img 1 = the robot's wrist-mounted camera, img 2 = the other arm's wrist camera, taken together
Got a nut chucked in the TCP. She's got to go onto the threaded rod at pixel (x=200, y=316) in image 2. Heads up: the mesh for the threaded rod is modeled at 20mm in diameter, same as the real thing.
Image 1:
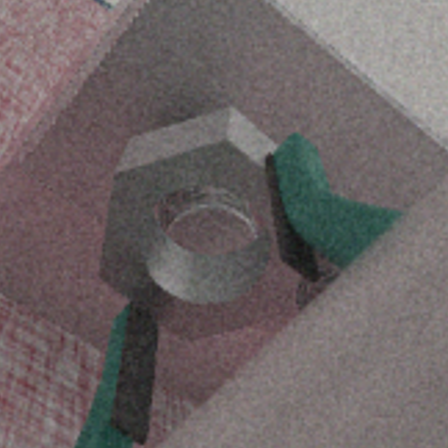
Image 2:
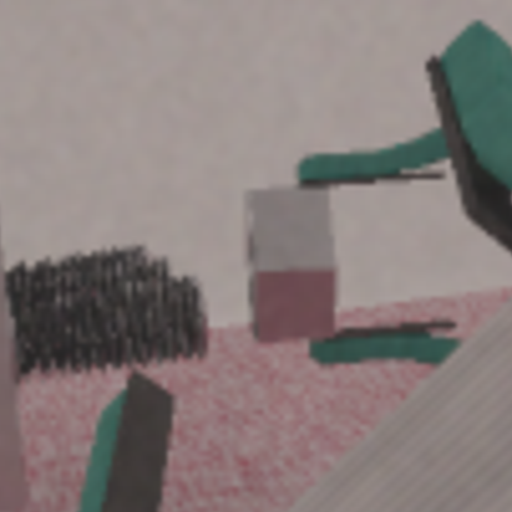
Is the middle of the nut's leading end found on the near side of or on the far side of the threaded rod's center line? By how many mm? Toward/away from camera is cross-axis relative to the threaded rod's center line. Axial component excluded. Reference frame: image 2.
near side, 12.1 mm

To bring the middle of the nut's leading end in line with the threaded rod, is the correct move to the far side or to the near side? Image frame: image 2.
far side

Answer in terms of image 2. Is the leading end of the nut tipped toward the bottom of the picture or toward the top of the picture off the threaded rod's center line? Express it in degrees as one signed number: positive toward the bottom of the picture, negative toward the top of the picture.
-5

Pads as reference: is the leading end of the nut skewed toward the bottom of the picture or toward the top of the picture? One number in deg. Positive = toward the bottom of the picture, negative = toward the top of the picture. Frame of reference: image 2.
-1

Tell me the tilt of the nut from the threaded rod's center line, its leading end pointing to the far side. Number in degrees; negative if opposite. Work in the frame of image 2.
+9

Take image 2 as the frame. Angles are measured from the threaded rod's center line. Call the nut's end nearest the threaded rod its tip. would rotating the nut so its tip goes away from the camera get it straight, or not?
no
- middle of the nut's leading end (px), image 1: [211, 203]
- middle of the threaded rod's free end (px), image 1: [210, 249]
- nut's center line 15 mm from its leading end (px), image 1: [205, 240]
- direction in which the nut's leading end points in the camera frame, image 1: [0.06, -0.38, 0.92]
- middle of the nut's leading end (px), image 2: [250, 263]
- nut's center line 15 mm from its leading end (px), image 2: [317, 260]
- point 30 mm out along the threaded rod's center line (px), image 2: [326, 298]
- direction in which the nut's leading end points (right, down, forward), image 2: [-1.00, 0.05, -0.09]
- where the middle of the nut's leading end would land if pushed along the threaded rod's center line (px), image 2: [203, 270]
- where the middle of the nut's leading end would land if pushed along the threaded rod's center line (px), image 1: [205, 178]
